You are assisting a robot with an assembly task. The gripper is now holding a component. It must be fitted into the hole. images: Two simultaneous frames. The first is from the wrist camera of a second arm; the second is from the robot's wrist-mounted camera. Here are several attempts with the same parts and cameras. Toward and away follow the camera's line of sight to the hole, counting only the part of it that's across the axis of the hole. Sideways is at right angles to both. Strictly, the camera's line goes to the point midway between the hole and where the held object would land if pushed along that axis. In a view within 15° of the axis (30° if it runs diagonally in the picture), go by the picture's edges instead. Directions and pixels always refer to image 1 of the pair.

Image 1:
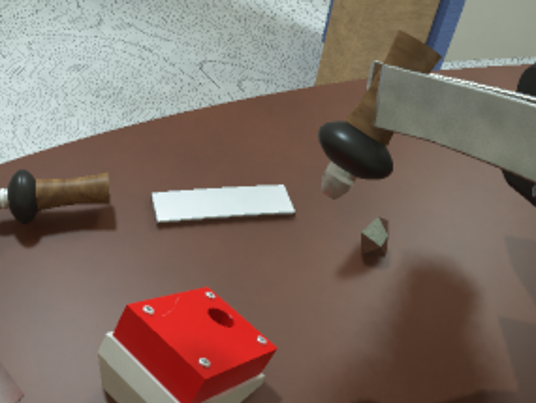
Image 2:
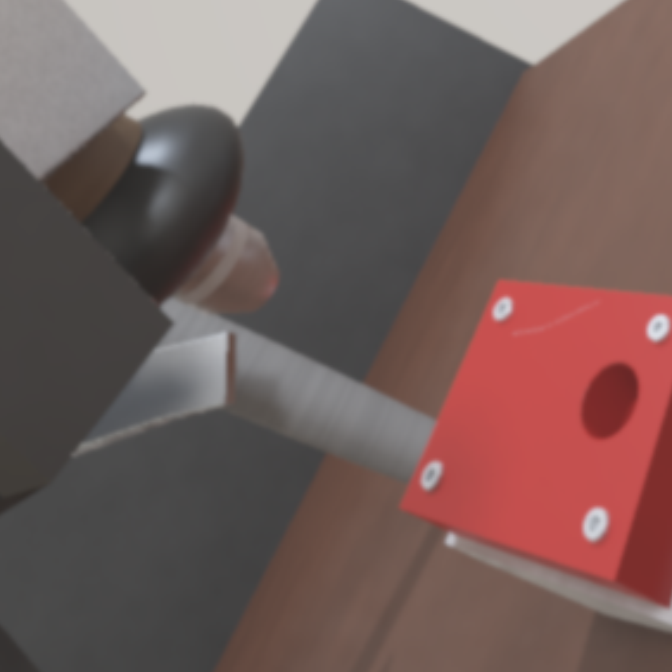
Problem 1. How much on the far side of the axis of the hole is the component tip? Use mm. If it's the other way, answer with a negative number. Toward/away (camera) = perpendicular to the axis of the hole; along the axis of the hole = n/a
-5.0

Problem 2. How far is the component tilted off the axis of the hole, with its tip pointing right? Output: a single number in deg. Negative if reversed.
0

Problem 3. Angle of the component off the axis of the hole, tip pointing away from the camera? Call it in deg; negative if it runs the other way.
0

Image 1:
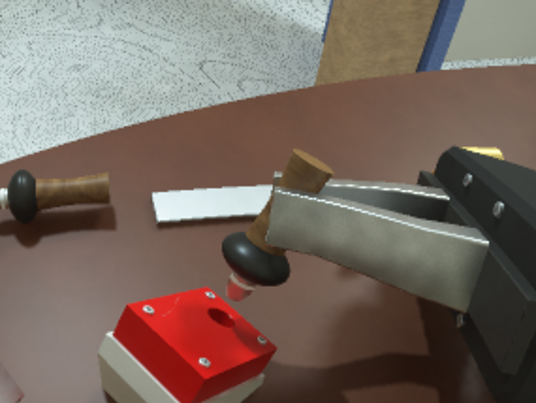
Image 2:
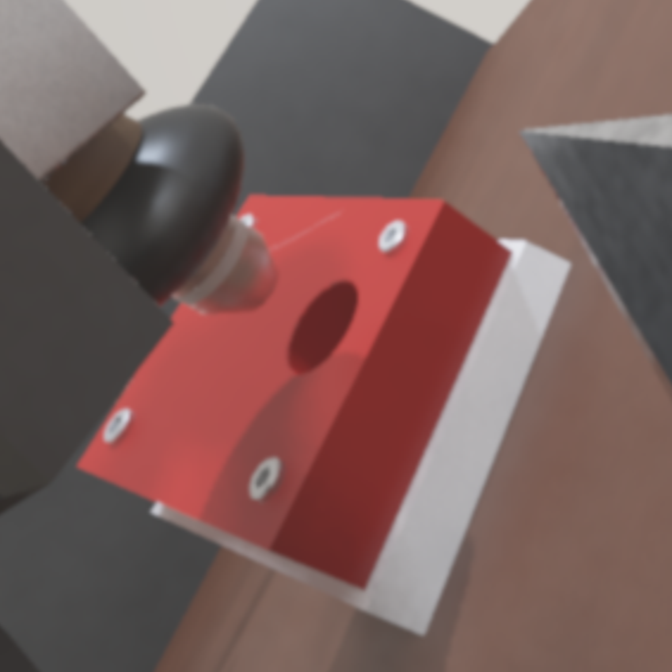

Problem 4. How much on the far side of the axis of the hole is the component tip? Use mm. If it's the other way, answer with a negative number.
0.0

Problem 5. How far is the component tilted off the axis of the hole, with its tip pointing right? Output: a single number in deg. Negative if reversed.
0

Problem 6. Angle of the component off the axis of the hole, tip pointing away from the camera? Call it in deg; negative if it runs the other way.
0
